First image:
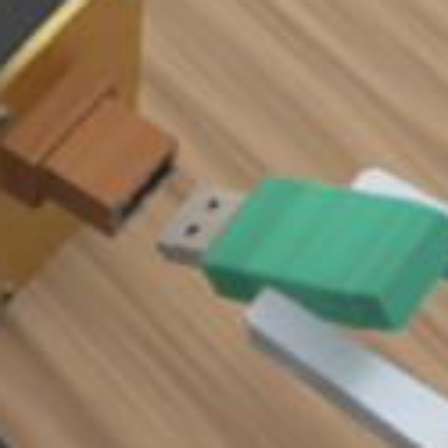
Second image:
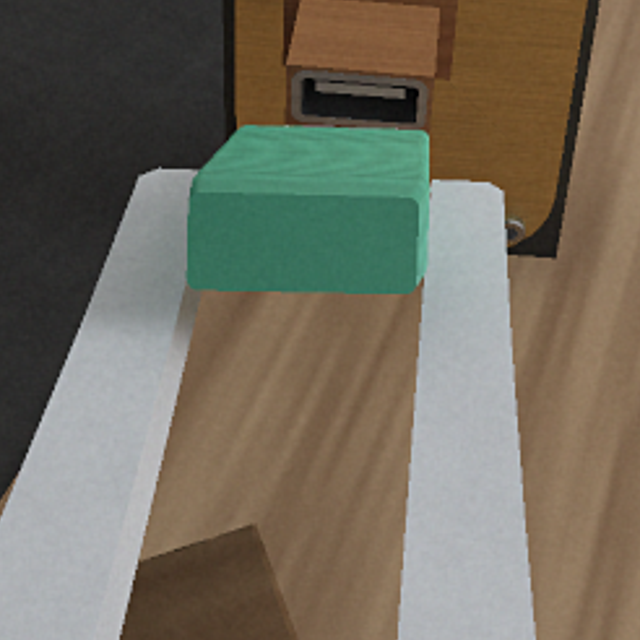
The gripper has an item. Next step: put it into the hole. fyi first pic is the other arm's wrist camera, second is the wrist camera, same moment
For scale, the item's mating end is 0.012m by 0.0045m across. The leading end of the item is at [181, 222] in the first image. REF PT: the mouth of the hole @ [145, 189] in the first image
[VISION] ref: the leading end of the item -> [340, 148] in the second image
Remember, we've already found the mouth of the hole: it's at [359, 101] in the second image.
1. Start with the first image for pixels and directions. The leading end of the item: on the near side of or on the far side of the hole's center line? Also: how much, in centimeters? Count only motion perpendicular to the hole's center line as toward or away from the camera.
0.0 cm

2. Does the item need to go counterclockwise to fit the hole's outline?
No

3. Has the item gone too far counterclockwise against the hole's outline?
Yes

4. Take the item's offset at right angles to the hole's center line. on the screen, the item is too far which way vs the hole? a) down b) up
a

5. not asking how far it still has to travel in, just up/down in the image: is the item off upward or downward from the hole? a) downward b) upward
a

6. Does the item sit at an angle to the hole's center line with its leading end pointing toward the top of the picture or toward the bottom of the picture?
down

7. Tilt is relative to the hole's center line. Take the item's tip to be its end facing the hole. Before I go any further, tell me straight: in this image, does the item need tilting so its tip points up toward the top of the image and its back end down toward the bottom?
Yes

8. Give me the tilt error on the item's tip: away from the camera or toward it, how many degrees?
Away from the camera, 28°
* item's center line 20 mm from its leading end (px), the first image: [283, 243]
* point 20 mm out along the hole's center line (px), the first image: [255, 259]
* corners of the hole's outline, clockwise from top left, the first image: [171, 151], [169, 171], [118, 227], [119, 208]
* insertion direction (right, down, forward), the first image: [-0.77, -0.52, 0.37]
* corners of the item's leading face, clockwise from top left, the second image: [282, 125], [398, 128], [397, 170], [281, 167]
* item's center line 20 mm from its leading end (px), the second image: [326, 183]
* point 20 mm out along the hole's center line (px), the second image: [340, 229]
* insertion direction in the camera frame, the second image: [0.00, -0.57, 0.82]
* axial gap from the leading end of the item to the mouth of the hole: 0.8 cm
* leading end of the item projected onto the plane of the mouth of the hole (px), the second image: [347, 102]
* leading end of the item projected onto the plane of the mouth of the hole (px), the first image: [139, 196]

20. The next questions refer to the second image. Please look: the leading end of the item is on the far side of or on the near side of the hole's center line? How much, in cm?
0.0 cm

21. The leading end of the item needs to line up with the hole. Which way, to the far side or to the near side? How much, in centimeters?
0.0 cm
